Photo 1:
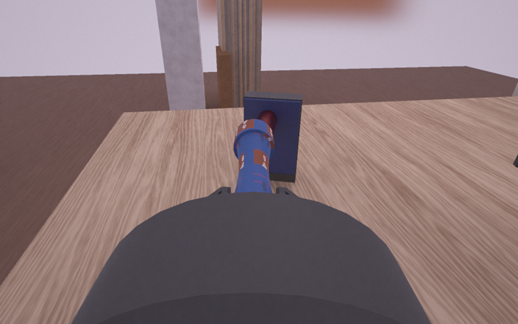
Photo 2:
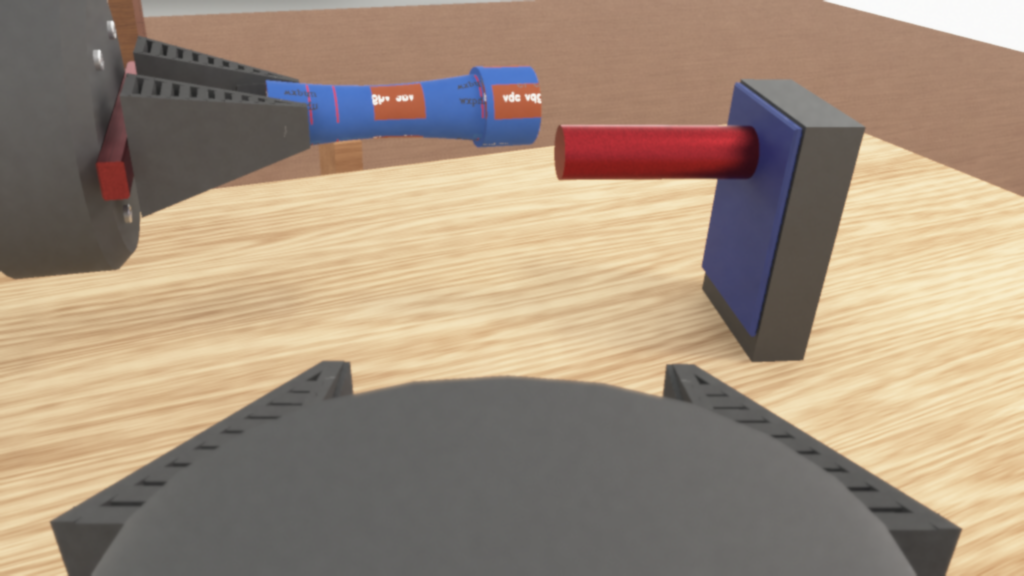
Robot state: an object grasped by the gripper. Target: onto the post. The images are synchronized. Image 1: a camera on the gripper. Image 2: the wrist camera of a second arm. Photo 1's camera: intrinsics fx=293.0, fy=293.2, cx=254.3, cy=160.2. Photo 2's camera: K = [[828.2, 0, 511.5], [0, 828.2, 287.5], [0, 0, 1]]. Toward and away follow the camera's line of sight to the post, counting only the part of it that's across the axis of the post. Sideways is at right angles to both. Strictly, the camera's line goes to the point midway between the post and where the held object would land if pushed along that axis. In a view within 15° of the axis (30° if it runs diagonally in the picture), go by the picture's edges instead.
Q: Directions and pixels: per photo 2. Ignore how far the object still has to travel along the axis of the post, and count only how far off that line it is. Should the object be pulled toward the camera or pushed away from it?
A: pushed
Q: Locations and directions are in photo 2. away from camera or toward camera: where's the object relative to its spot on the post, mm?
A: toward camera, 6.0 mm
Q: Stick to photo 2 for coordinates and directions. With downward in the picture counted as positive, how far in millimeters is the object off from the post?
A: -15.3 mm
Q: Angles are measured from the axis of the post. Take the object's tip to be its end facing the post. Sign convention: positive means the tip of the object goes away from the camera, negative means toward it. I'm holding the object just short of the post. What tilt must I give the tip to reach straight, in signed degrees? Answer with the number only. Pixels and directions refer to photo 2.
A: -9
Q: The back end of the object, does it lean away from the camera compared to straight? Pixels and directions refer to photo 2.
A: No
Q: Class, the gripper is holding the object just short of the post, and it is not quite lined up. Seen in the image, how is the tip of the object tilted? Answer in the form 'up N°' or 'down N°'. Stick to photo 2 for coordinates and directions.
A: up 3°
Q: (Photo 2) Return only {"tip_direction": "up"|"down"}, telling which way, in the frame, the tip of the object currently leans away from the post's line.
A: {"tip_direction": "up"}
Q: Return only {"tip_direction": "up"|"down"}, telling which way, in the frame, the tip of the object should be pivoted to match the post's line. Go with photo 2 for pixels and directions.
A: {"tip_direction": "down"}
